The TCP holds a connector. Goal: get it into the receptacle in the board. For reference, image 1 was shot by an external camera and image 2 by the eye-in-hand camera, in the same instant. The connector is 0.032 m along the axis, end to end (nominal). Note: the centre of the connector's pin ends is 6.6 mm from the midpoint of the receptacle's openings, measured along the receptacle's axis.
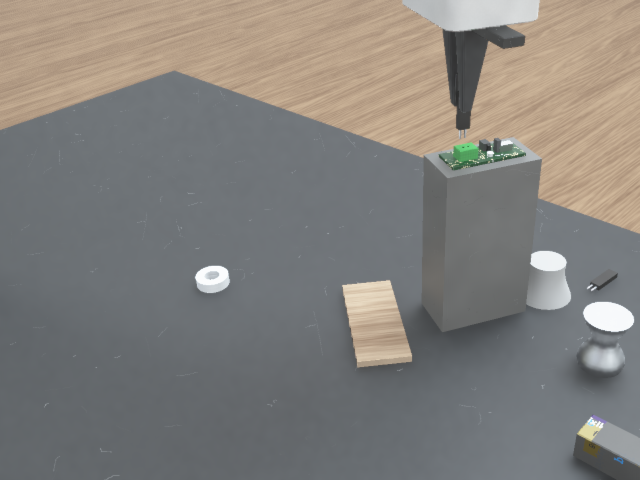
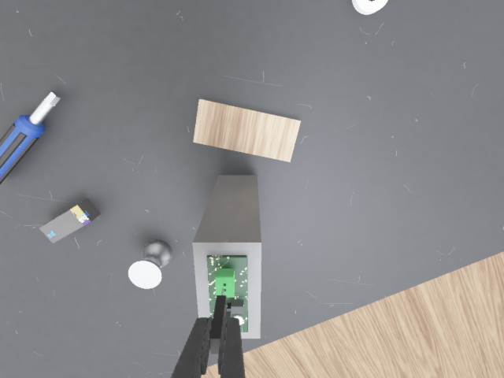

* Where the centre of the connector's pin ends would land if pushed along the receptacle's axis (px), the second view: (224, 283)
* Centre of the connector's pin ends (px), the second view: (223, 291)
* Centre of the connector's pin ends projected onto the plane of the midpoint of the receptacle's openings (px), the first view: (462, 147)
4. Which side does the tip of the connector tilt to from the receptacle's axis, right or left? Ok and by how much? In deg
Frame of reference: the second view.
0°
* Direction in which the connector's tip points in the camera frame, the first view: [0.06, 0.85, 0.53]
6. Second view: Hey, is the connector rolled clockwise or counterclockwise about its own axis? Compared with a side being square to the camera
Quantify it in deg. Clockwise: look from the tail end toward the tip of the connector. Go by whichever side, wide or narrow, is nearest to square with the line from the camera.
Can't tell exactly from this view: somewhere between 8° clockwise and 26° counterclockwise. A closer look or another angle would help.
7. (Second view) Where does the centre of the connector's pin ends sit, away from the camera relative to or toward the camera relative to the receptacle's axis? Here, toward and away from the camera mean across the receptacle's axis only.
Toward
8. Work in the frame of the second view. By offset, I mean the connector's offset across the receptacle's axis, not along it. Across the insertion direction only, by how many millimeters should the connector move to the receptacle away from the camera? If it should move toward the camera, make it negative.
+2.8 mm
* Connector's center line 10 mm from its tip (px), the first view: (463, 124)
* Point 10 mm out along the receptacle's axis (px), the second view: (222, 301)
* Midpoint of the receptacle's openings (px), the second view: (224, 287)
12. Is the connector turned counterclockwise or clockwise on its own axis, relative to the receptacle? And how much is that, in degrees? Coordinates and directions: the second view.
Can't tell exactly from this view: probably between 20° clockwise and 14° counterclockwise. I'd look again from closer, or from another side.
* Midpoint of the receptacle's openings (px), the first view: (465, 146)
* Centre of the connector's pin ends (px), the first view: (462, 138)
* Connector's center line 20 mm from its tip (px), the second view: (218, 322)
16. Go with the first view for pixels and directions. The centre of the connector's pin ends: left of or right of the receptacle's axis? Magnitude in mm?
2.5 mm left
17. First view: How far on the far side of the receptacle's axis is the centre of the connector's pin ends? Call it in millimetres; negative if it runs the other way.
-1.3
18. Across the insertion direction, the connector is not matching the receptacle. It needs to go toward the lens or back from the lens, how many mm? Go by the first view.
Back from the lens, 1.3 mm.
